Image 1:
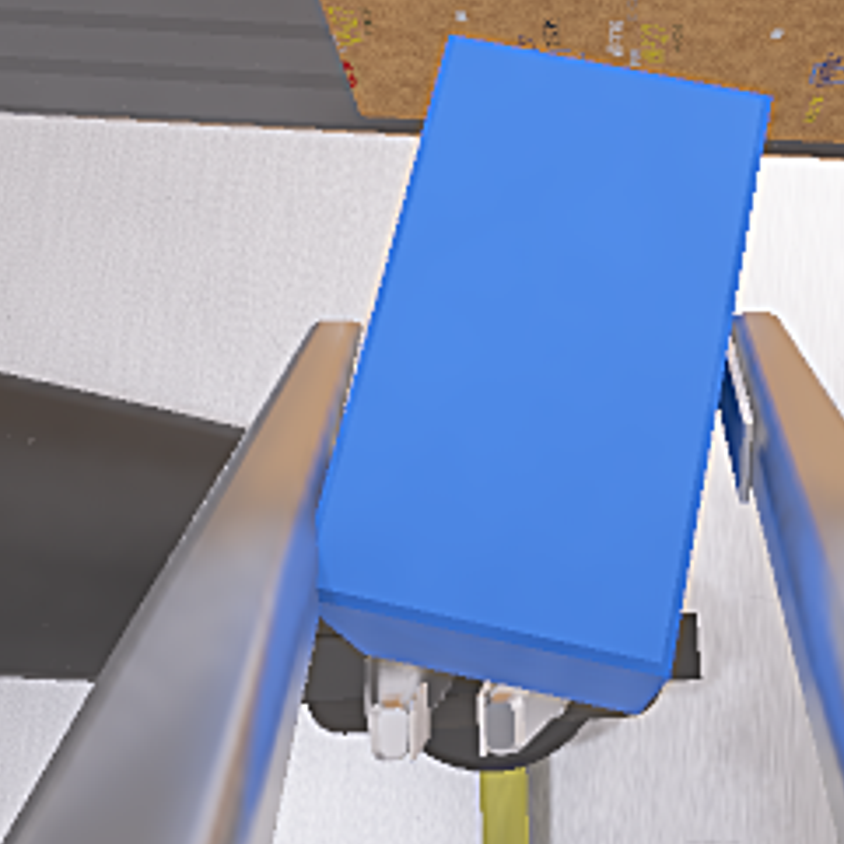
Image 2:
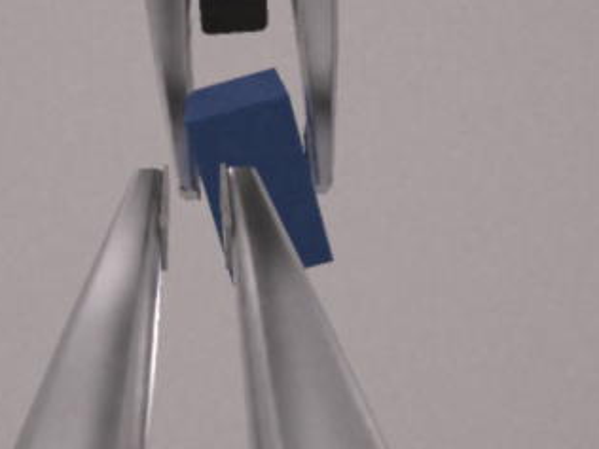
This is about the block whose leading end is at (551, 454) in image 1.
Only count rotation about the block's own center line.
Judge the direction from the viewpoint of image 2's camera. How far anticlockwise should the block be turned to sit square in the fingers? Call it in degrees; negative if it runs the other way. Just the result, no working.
-13

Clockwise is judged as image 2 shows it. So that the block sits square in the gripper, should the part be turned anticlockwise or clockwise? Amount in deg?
13° clockwise

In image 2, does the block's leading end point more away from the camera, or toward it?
toward

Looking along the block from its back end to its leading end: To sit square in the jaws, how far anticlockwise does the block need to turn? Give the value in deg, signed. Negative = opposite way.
13
